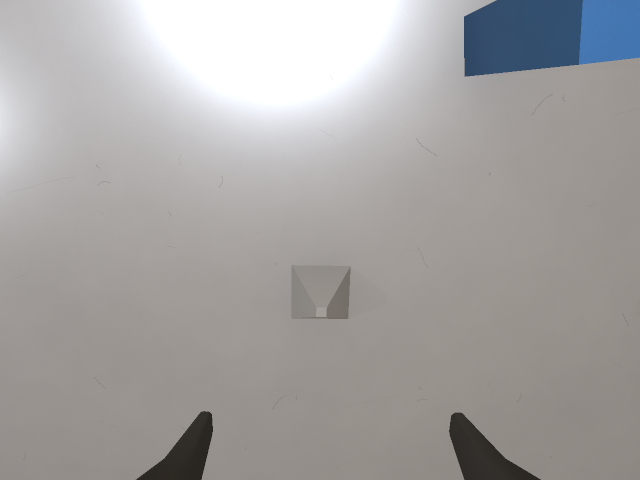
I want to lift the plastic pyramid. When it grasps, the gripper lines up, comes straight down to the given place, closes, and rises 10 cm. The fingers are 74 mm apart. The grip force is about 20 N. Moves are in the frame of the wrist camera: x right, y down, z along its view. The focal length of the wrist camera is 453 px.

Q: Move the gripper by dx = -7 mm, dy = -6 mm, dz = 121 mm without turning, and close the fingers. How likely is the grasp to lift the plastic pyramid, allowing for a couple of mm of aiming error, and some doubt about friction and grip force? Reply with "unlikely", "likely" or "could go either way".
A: unlikely

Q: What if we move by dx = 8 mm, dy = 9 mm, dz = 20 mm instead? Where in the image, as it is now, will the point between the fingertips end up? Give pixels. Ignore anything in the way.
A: (353, 425)

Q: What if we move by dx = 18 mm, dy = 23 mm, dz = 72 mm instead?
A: (366, 409)
